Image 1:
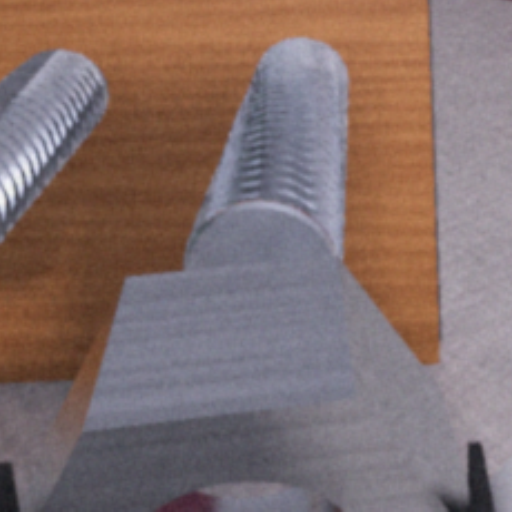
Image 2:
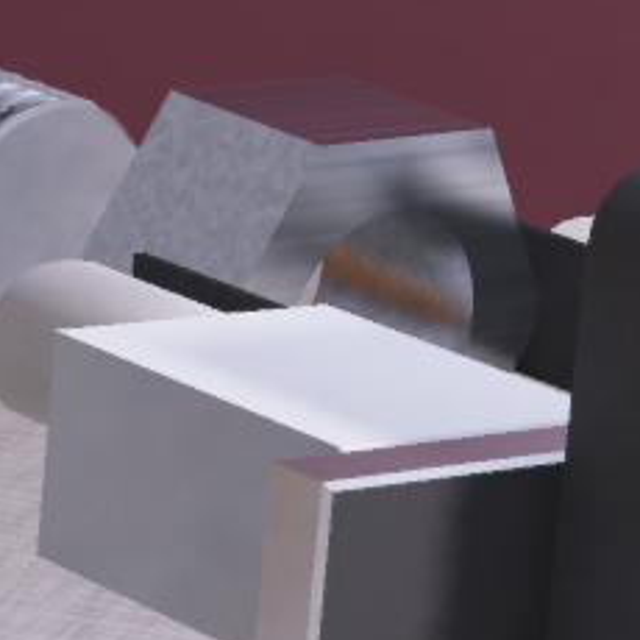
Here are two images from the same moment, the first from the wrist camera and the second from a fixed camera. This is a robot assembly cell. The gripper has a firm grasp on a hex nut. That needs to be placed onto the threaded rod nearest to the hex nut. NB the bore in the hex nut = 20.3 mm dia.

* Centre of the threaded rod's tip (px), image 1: (261, 276)
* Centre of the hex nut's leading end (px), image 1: (248, 411)
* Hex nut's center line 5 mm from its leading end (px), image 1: (246, 456)
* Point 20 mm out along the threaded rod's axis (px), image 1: (237, 395)
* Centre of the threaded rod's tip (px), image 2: (55, 215)
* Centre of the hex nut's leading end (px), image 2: (230, 276)
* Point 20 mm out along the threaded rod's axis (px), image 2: (201, 270)
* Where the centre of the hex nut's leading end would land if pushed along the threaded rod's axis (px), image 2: (68, 215)
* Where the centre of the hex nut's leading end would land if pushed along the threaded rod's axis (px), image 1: (272, 276)
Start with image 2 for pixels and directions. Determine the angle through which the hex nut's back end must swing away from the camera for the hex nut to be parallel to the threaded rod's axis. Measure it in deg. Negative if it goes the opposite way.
-7
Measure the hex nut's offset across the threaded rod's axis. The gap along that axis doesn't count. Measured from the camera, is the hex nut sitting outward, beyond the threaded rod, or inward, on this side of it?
Outward
